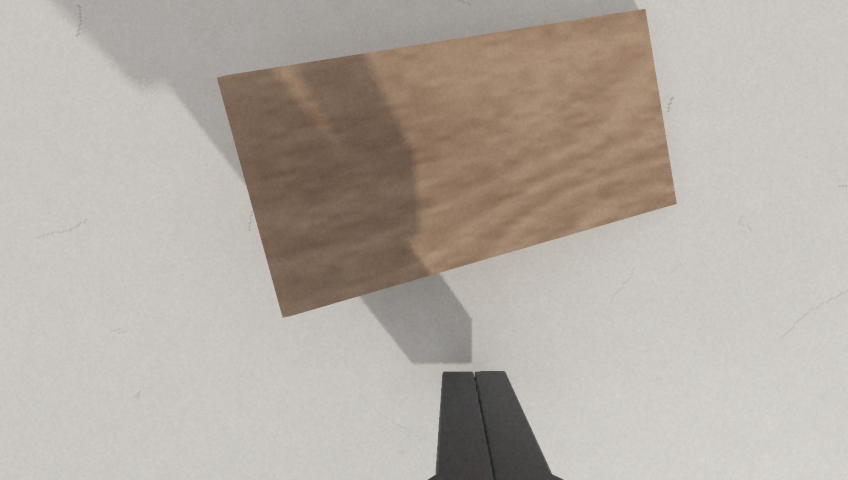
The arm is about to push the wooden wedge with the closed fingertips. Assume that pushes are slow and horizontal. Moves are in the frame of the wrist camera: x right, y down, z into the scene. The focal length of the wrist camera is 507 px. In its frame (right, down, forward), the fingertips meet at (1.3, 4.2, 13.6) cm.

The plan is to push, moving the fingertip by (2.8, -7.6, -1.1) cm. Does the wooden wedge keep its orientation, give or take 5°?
No
